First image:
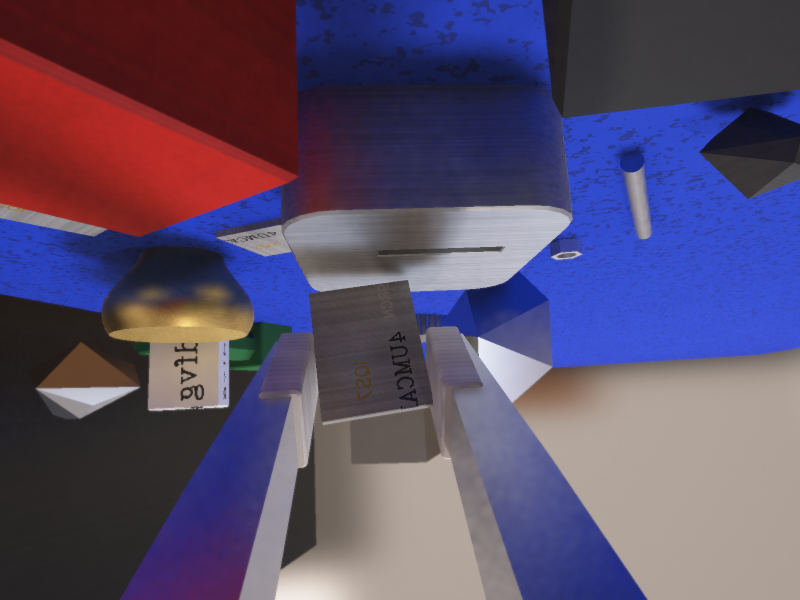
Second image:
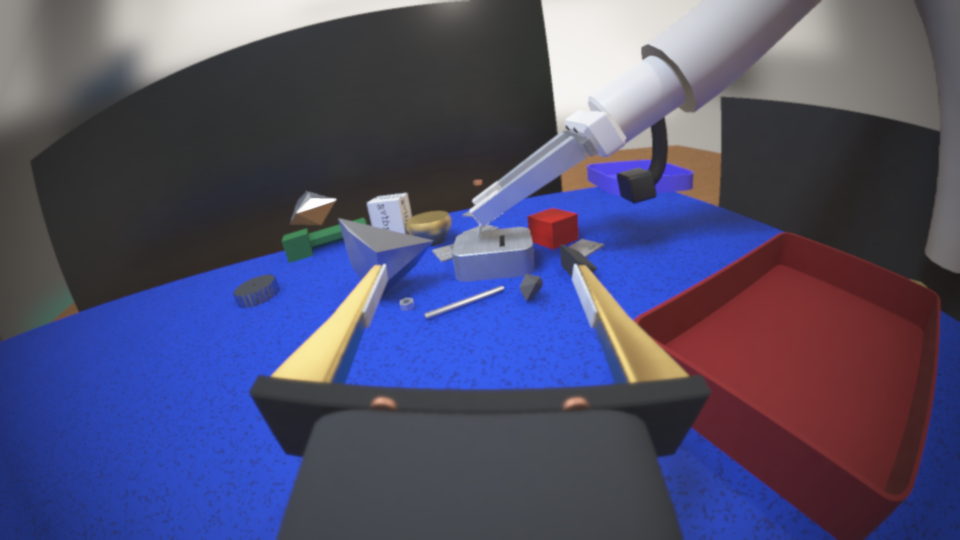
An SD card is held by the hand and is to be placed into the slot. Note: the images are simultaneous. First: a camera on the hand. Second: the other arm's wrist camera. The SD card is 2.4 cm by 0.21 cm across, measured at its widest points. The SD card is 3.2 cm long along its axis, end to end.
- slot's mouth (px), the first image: (440, 251)
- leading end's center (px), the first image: (359, 288)
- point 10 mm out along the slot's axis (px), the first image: (443, 298)
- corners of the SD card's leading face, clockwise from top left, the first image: (308, 292), (407, 279), (407, 283), (309, 297)
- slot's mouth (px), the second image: (502, 240)
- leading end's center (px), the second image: (479, 232)
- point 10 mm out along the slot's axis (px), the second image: (500, 229)
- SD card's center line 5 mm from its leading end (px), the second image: (480, 227)
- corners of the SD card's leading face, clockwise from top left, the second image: (478, 226), (481, 227), (479, 239), (477, 238)
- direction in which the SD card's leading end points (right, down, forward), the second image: [-0.20, 0.83, 0.52]
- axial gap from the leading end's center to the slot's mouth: 2.9 mm
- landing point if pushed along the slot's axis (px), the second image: (479, 235)
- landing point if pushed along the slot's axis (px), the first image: (358, 276)
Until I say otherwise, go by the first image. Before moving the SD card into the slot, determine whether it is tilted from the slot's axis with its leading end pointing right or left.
left
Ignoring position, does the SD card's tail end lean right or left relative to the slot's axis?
right
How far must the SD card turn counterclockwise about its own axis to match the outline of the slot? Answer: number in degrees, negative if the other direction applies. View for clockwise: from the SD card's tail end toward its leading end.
0
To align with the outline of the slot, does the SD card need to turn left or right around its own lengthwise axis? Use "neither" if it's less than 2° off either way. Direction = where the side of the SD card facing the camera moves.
neither
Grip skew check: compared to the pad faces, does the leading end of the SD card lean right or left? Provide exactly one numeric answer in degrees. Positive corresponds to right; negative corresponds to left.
-6
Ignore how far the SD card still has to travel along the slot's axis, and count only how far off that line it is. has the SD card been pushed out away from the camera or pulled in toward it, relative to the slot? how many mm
pushed out away from the camera, 18.3 mm
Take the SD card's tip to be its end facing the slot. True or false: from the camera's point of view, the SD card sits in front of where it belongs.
False
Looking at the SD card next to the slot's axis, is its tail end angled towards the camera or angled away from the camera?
towards
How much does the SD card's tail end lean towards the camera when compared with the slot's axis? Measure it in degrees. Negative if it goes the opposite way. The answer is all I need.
19
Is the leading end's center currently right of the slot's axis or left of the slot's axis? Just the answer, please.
left
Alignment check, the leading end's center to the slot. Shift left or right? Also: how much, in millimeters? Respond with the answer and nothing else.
right, 18.7 mm
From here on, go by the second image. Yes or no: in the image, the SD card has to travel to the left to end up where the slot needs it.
No
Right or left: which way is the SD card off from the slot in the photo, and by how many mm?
Left, 18.1 mm
